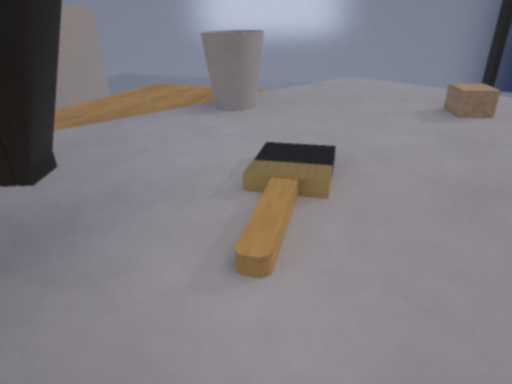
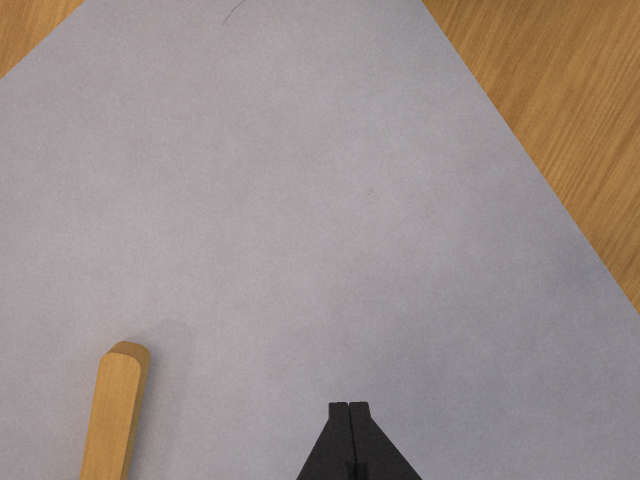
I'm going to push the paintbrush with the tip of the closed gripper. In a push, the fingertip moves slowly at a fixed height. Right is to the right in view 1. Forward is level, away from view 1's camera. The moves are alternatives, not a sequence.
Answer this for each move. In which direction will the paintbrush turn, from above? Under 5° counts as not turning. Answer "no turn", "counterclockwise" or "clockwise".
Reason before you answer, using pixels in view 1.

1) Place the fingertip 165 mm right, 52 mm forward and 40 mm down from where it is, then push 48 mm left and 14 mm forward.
Center of mass: [287, 180]
Path: [365, 194] to [285, 186]
Looking along the push, its line passes 13 mm left of the center of mass.
Pushing on the left turns it clockwise.
Answer: clockwise

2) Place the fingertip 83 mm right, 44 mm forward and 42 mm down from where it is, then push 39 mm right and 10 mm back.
Center of mass: [287, 180]
Path: [231, 207] to [298, 214]
Looking along the push, its line passes 44 mm right of the center of mass.
Pushing on the right turns it counterclockwise.
Answer: counterclockwise

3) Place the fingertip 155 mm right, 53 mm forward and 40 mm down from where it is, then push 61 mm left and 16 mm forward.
Center of mass: [287, 180]
Path: [349, 194] to [250, 186]
Looking along the push, its line passes 17 mm left of the center of mass.
Pushing on the left turns it clockwise.
Answer: clockwise
